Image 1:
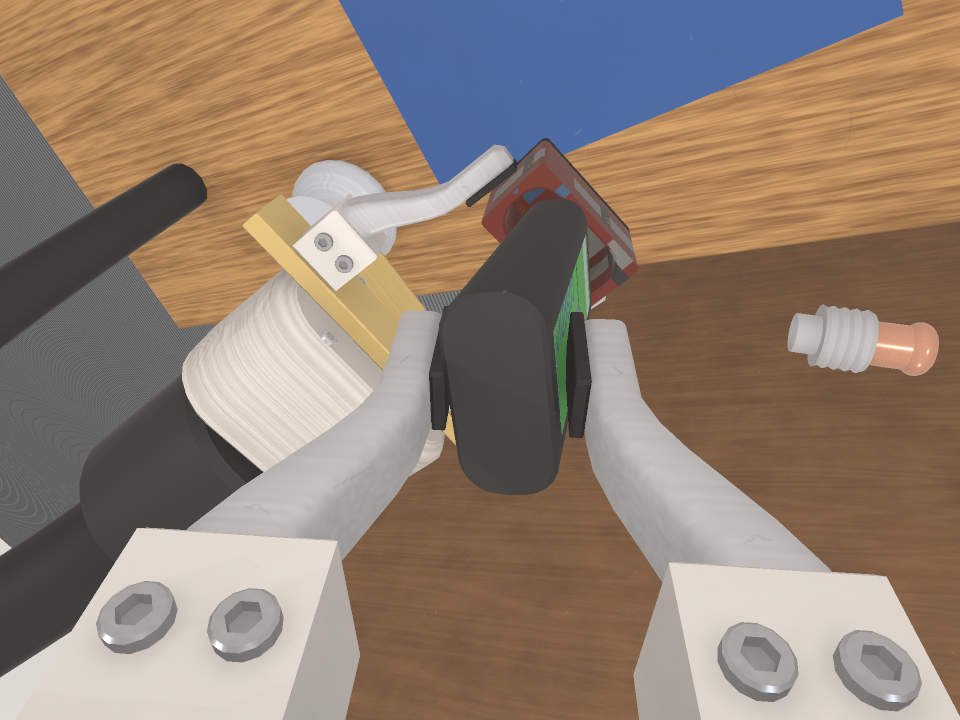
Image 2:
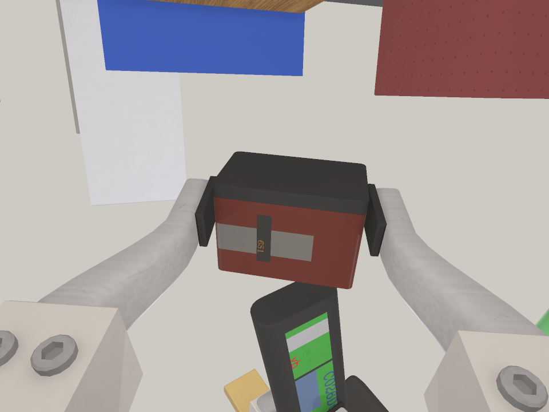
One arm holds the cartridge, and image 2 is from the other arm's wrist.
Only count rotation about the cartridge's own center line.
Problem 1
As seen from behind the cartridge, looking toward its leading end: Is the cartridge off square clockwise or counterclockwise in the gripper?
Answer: counterclockwise
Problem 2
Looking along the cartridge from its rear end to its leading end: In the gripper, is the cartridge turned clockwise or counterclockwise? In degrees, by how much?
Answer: counterclockwise, 9°
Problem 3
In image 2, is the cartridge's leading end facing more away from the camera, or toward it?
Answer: toward
